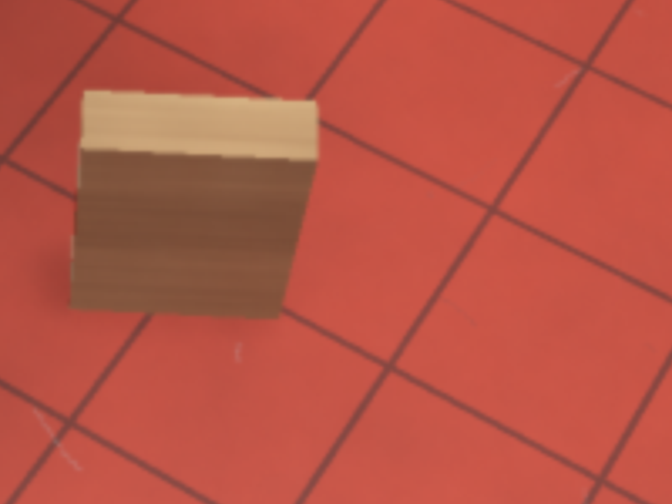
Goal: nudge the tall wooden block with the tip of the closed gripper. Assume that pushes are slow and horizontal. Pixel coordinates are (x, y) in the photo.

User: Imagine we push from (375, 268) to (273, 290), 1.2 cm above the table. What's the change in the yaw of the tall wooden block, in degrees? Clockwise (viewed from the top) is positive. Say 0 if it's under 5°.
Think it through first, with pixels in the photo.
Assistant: In the photo, it goes mostly left.
The center of mass is at (186, 211). Projected to the push's height, it's at (178, 260).
The push's line passes below the center of mass.
Pushing left, below the center of mass, turns it clockwise.
Answer: 13
